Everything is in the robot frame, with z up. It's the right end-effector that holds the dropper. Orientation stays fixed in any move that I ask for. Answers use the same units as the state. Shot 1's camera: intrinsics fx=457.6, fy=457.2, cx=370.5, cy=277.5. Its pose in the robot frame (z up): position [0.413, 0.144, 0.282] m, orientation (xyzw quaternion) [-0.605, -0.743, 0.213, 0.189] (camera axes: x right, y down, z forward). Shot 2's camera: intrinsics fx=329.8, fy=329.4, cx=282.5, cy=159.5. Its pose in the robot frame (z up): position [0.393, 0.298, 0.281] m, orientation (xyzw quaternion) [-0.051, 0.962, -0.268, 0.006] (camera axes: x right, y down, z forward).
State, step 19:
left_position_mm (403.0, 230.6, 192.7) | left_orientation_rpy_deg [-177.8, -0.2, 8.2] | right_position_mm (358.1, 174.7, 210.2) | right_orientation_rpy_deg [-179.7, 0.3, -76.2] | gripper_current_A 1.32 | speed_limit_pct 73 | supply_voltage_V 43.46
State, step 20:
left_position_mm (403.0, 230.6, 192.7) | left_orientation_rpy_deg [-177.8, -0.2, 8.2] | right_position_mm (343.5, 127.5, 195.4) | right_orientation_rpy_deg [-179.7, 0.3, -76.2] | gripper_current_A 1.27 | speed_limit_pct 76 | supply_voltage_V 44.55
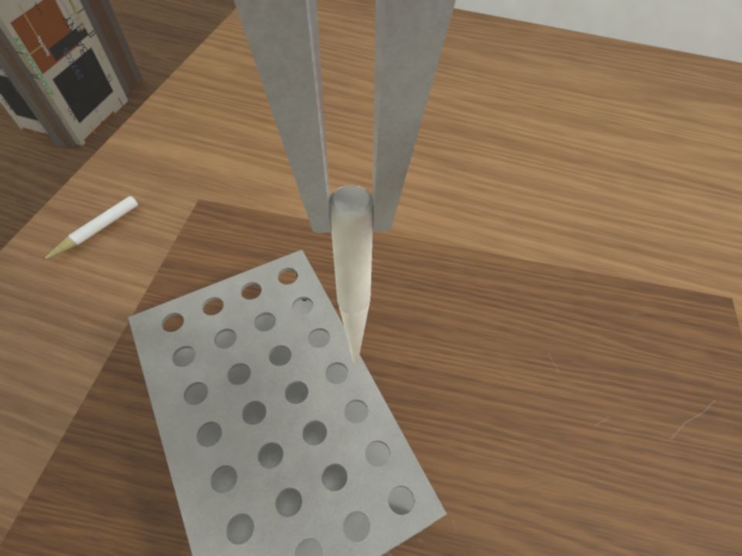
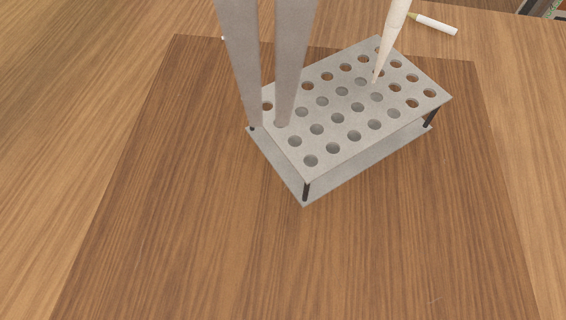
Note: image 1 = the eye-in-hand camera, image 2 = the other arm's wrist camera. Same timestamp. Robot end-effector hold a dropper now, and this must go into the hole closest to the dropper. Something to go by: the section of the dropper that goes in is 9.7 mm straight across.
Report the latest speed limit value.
76%
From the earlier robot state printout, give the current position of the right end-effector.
(343.5, 127.5, 195.4)
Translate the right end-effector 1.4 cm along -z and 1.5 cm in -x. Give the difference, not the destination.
(-15.0, 0.0, -14.0)
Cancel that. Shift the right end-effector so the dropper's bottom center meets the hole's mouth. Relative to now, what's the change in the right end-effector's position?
(0.4, 0.2, -63.3)
